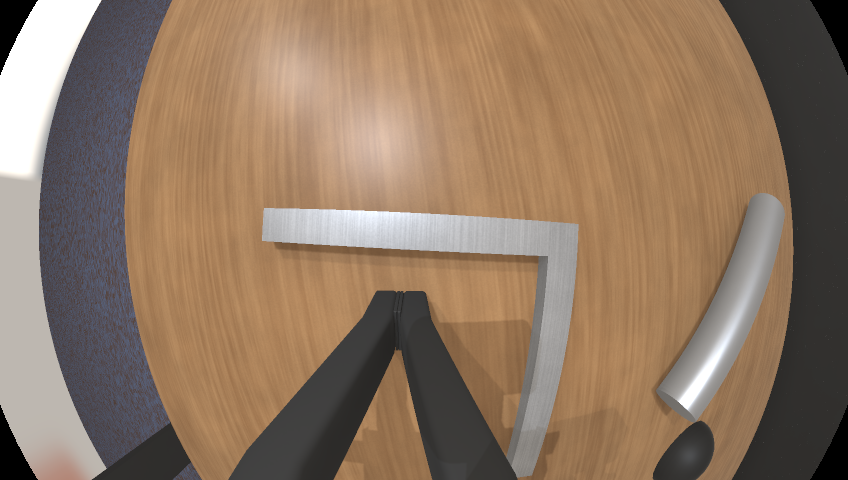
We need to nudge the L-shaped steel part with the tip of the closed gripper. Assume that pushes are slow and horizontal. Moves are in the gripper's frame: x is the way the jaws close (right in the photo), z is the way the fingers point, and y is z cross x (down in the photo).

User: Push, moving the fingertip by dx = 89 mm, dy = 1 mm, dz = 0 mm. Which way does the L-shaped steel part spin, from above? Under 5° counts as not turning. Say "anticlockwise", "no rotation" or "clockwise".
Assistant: no rotation

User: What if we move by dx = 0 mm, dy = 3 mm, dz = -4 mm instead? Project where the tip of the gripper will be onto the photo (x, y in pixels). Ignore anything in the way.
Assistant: (400, 321)

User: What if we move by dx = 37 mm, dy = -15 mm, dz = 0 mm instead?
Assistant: (484, 279)

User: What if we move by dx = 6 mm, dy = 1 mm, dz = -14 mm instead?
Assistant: (414, 329)
